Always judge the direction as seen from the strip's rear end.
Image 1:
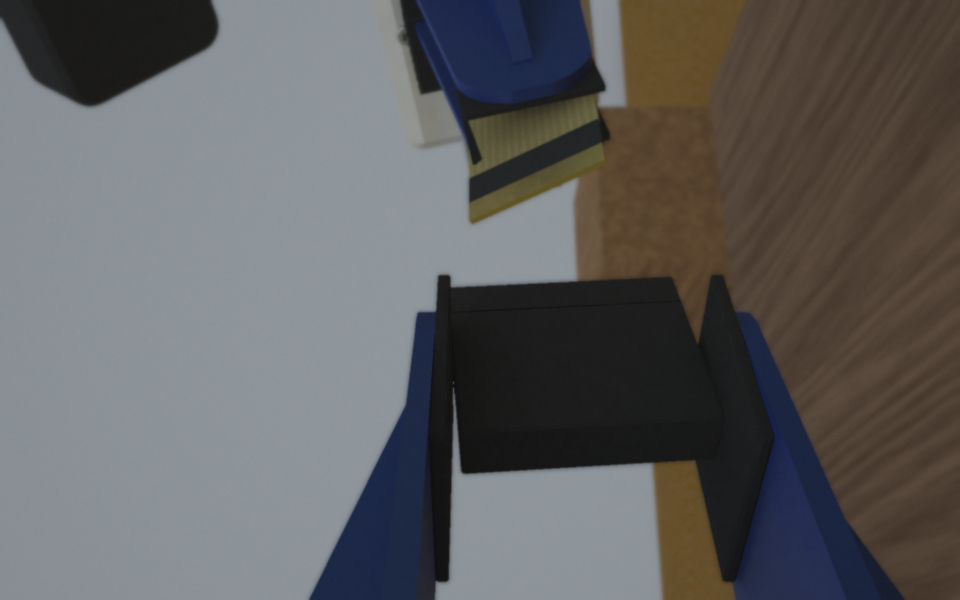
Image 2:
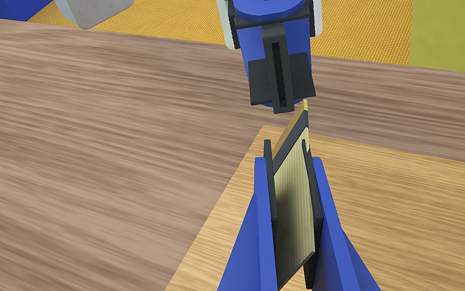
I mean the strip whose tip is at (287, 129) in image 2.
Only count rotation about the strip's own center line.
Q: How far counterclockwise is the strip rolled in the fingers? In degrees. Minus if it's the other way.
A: -20
